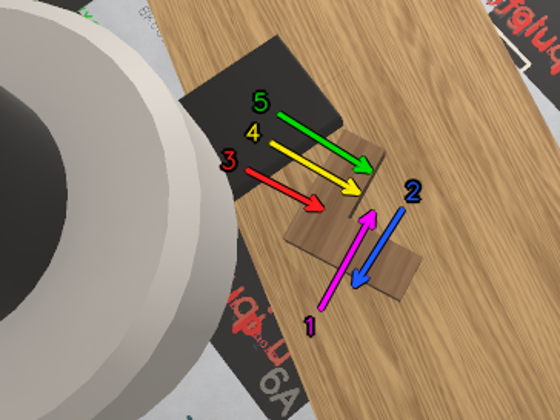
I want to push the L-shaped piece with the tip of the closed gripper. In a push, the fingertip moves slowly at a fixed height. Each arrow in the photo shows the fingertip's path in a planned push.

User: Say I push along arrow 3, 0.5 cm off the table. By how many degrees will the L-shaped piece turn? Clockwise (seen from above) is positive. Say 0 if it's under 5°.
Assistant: 0

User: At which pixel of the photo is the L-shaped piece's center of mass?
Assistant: (350, 220)

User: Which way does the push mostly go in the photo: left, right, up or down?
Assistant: right

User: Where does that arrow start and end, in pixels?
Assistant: From (247, 170) to (320, 208)
